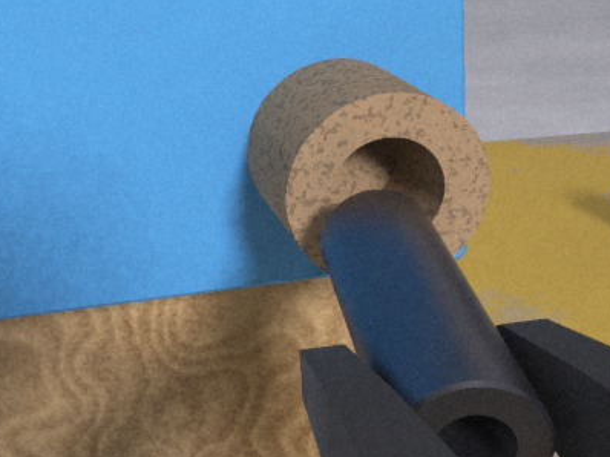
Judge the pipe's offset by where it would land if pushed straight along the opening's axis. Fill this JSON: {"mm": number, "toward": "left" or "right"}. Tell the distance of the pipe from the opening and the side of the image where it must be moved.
{"mm": 4.2, "toward": "right"}
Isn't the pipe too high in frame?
No
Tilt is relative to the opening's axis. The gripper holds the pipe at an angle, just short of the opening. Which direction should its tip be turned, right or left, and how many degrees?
Left, 7 degrees
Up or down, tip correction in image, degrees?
Down 5°
